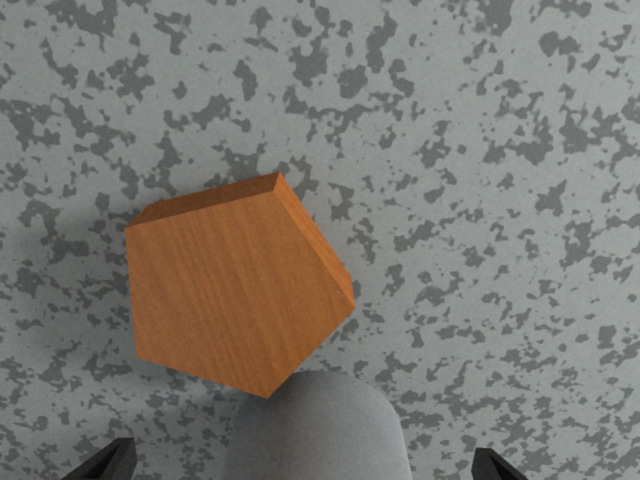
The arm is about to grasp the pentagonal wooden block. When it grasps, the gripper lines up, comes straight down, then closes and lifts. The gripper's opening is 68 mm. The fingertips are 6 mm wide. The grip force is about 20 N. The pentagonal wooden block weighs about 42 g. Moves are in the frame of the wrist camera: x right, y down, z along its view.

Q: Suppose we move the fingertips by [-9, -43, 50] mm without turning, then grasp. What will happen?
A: A finger hits the pentagonal wooden block on the way in.

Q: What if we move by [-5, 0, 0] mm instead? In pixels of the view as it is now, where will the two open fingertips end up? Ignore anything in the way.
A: [109, 449] and [447, 459]

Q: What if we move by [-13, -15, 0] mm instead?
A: [70, 375] and [408, 386]
